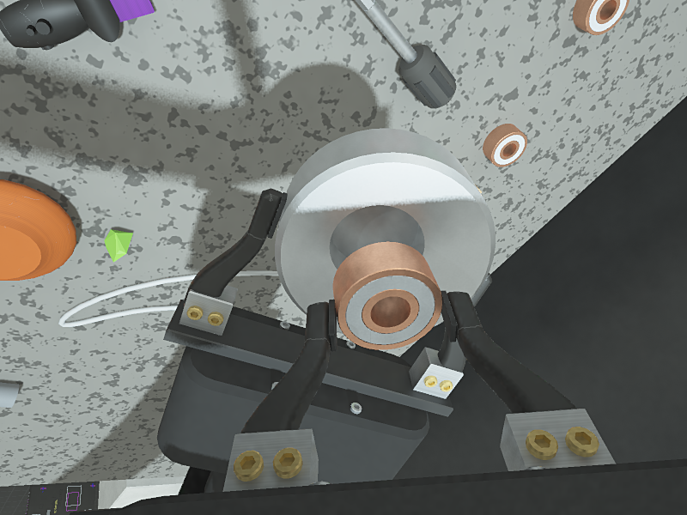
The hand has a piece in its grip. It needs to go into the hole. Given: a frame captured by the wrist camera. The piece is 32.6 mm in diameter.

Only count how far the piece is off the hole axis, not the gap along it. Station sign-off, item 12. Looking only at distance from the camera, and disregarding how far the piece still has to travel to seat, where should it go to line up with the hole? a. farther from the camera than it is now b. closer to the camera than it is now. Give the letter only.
b
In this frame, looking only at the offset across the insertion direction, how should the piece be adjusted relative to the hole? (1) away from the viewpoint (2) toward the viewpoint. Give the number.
2
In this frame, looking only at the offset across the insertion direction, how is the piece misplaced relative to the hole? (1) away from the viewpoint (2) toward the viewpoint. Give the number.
1
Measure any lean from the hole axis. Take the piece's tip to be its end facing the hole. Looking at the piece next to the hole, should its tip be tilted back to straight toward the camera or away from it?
Its tip should be tilted back away from the camera.
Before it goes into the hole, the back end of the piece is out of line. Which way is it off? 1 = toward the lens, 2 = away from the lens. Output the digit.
2
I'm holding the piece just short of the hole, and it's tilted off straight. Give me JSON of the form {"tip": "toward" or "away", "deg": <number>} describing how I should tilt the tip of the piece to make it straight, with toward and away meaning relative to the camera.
{"tip": "away", "deg": 2}
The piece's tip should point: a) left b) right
b
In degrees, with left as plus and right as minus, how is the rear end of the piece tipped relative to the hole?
-5°
